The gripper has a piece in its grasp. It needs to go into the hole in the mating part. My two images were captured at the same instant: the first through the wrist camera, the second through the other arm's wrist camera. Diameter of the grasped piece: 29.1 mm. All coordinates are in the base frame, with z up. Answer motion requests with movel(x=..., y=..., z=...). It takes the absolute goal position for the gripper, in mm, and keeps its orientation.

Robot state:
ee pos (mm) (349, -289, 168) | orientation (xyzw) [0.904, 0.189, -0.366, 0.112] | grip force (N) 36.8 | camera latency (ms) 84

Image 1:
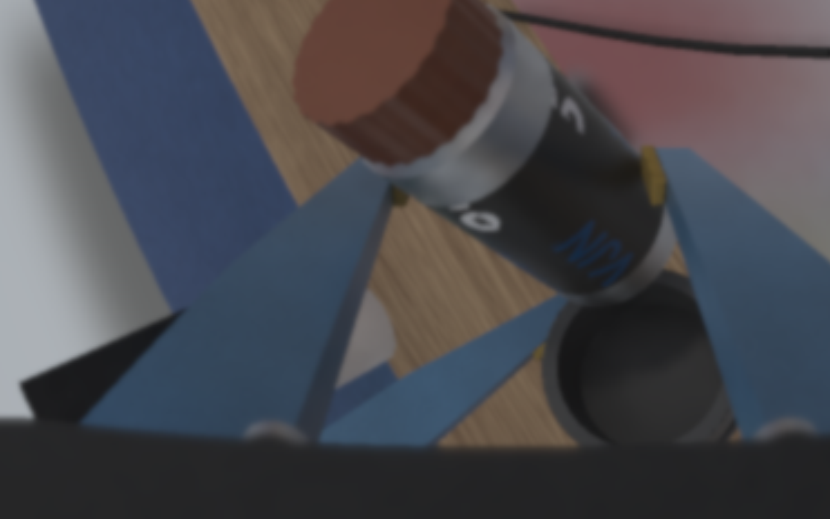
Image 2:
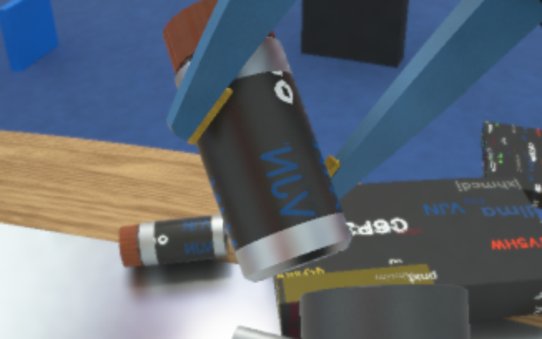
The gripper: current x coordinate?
349 mm
